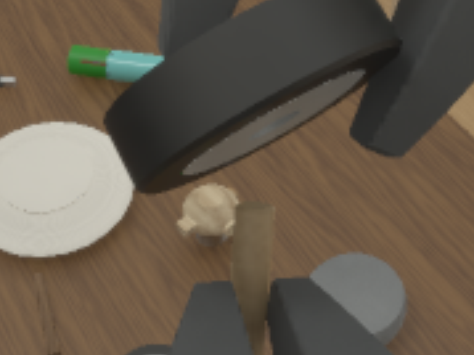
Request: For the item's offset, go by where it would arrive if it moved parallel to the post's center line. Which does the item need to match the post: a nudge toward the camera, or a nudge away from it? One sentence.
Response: It needs a nudge away from the camera.

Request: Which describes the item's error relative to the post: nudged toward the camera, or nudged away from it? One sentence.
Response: It's nudged toward the camera.

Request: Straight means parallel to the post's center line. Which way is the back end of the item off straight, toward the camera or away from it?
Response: Away from the camera, by 16°.

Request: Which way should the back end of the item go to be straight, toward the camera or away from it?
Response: Toward the camera, by 16°.

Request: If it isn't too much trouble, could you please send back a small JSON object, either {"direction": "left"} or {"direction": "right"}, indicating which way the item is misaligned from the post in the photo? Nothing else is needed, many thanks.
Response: {"direction": "right"}

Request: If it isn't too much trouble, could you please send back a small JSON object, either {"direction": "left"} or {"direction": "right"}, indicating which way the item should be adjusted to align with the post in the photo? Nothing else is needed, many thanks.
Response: {"direction": "left"}

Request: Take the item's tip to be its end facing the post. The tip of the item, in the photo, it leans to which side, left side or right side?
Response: right

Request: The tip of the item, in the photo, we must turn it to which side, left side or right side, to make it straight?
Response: left

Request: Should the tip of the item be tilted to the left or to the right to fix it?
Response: The tip should be tilted to the left.
